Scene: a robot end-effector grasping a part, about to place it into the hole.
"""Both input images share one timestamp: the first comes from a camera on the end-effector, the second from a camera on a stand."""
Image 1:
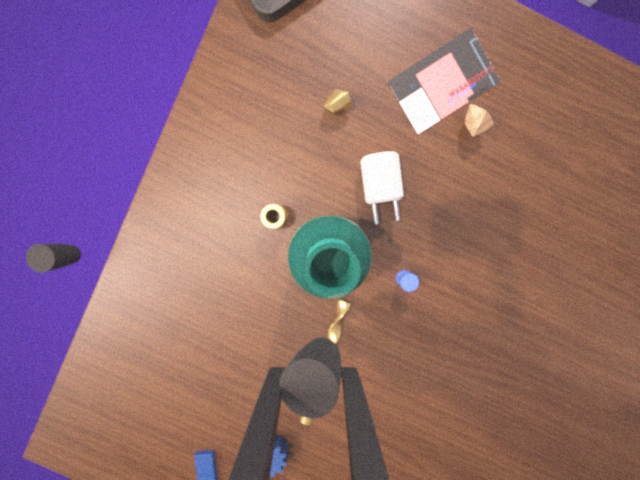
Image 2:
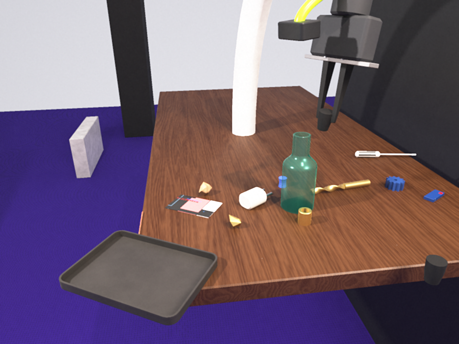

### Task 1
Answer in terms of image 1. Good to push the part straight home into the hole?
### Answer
No. Swing the part's back end 10° right and 2° to the far side, pivoting on its leading end. Move the part 7.7 mm right and 41.2 mm to the near side. Then guide it straight in.
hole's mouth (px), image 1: (332, 271)
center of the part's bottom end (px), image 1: (322, 354)
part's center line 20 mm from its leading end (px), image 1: (314, 374)
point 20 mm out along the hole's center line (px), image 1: (334, 279)
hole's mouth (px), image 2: (302, 134)
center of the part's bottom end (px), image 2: (322, 128)
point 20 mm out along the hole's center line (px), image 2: (302, 122)
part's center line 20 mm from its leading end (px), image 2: (325, 117)
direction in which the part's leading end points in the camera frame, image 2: [-0.07, 0.83, 0.56]
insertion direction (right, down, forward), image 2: [0.01, 0.91, 0.41]
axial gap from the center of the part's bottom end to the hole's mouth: 2.8 mm
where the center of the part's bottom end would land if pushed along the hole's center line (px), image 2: (322, 130)
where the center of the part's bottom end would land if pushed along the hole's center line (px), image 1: (322, 352)
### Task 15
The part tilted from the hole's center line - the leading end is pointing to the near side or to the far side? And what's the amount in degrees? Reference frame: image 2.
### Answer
8° to the far side
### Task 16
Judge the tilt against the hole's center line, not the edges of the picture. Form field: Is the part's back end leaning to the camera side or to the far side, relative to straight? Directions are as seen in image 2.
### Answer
The back end leans 8° to the camera side.
